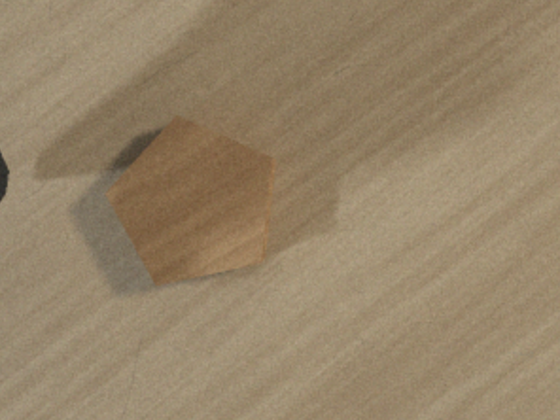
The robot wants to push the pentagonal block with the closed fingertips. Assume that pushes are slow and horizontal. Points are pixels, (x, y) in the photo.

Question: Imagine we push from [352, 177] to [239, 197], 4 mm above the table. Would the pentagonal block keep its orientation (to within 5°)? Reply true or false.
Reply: true
